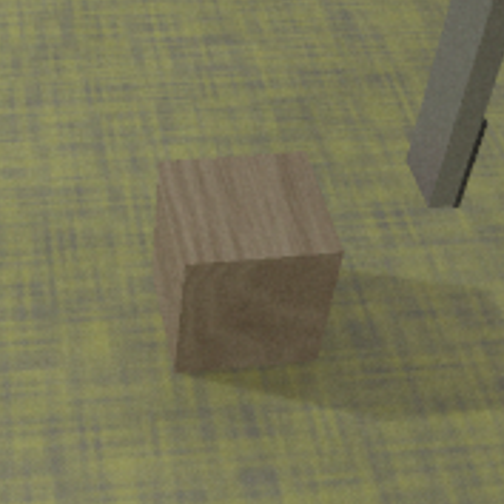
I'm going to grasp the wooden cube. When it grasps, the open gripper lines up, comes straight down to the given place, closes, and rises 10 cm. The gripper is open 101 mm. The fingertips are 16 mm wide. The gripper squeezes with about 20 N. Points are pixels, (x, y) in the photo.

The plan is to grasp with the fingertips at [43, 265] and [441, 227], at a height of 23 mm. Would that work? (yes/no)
yes
